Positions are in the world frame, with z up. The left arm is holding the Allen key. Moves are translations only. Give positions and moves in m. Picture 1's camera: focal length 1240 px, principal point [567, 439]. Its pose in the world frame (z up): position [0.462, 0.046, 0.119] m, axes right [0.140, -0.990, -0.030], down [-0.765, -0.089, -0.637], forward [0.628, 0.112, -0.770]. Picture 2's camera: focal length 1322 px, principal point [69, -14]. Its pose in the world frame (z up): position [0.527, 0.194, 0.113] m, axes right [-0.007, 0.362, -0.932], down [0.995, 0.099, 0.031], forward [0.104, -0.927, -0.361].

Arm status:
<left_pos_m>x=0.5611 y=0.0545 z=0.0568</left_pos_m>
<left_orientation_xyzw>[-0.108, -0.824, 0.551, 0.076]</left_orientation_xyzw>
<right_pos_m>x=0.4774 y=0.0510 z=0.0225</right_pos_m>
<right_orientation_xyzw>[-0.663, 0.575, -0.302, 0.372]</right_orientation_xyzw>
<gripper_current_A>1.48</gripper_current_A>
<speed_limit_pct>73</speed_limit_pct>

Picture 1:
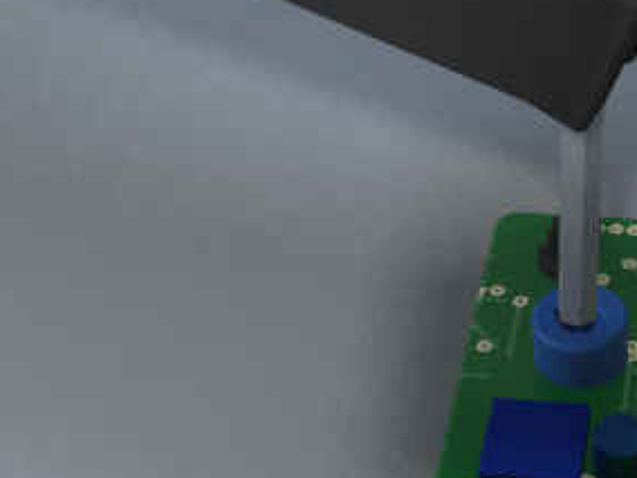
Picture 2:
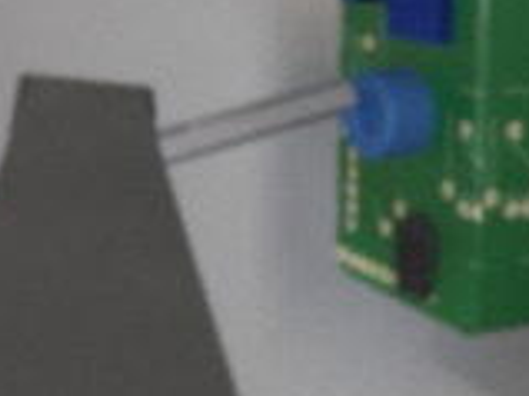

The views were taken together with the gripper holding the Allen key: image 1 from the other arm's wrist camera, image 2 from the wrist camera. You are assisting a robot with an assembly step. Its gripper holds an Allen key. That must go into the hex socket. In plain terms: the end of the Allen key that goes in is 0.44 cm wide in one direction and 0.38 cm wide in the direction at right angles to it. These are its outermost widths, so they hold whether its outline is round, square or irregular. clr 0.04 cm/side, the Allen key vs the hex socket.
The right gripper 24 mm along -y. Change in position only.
x=0.0000 y=-0.0240 z=0.0000
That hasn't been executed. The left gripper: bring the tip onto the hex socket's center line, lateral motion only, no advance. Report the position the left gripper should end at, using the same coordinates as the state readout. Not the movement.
x=0.5638 y=0.0546 z=0.0568
